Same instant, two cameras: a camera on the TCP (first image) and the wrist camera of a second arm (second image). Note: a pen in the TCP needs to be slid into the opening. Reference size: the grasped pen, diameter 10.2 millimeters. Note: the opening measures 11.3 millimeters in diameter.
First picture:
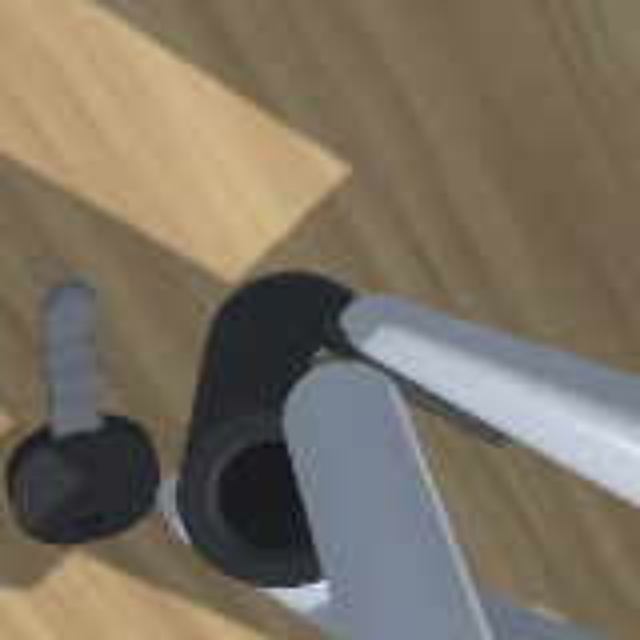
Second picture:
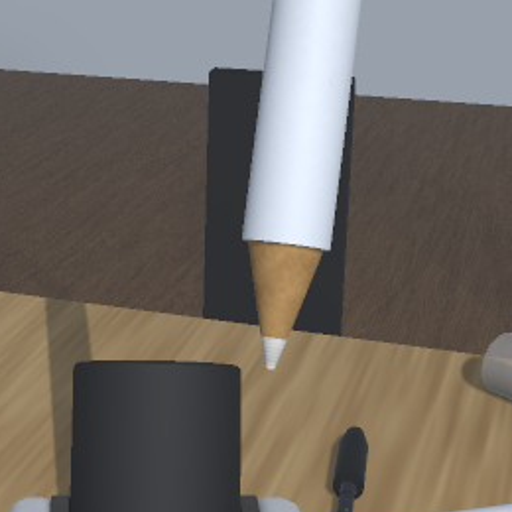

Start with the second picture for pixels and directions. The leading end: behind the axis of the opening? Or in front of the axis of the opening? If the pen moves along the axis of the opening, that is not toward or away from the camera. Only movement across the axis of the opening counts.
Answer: behind
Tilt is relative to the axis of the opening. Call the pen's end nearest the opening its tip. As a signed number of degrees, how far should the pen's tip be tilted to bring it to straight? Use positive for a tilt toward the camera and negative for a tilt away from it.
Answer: +6°
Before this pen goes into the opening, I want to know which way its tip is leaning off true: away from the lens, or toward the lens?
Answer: Away from the lens
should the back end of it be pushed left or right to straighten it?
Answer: left
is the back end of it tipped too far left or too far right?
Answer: right
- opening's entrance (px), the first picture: [277, 500]
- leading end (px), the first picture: [322, 354]
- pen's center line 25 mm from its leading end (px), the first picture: [359, 468]
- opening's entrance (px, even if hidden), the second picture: [157, 364]
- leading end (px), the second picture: [270, 368]
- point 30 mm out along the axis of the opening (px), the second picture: [161, 100]
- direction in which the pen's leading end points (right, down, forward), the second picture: [-0.13, 0.99, -0.05]
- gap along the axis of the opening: 0.2 mm
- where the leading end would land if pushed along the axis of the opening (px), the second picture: [270, 370]
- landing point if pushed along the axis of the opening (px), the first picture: [322, 353]
